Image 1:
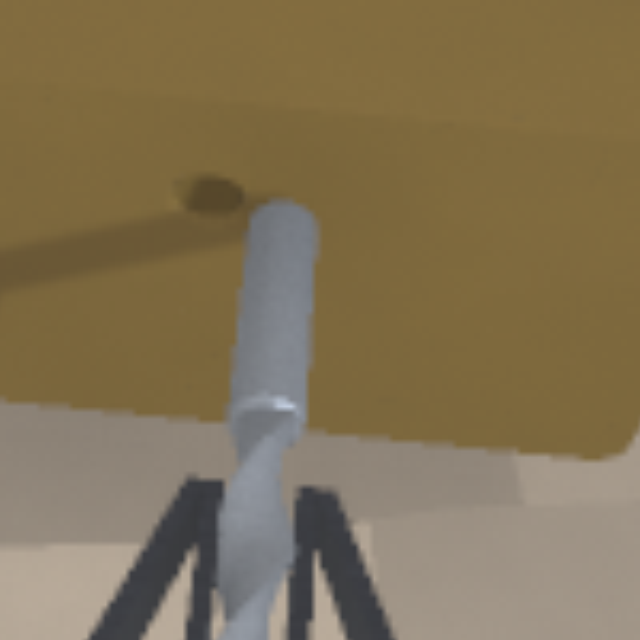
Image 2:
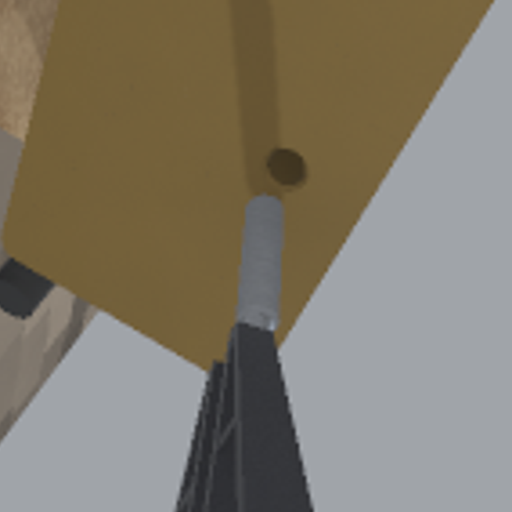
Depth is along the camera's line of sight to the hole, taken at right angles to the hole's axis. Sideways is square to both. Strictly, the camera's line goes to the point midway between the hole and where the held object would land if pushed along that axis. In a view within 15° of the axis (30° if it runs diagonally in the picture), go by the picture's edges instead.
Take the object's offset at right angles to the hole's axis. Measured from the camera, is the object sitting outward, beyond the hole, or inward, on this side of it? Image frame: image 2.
Outward
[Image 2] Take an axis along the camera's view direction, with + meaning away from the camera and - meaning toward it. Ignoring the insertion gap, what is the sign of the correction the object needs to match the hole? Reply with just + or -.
-
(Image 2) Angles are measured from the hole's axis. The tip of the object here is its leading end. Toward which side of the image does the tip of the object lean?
Left
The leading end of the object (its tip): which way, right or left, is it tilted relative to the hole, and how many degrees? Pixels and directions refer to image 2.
Left, 18°
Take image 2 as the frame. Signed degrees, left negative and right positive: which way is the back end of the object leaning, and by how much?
+18°
